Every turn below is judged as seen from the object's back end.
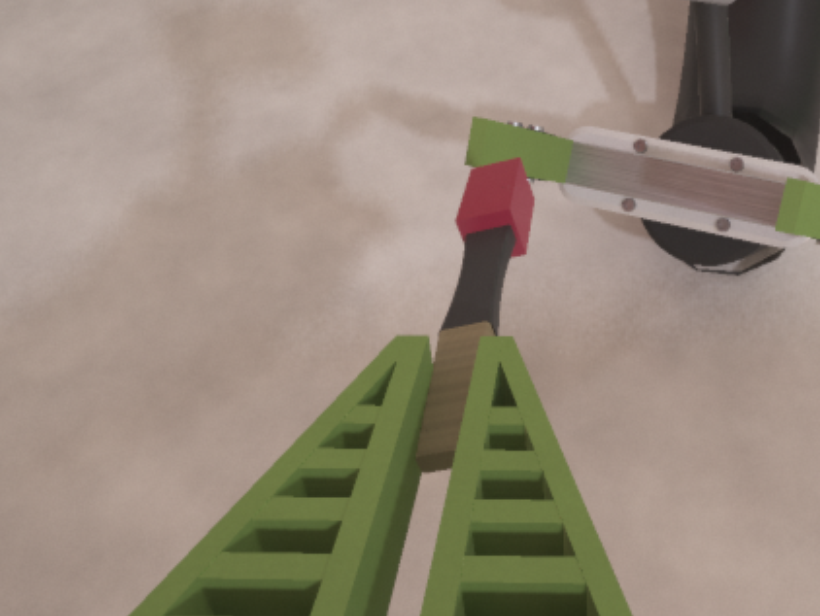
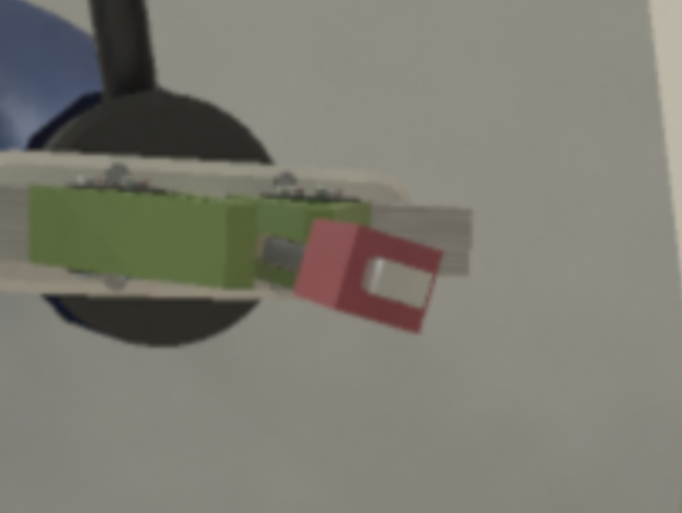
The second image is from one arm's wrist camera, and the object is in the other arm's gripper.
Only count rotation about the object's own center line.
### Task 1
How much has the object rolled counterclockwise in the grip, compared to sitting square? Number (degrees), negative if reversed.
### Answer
14.5
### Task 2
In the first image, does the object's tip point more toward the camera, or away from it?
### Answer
Away
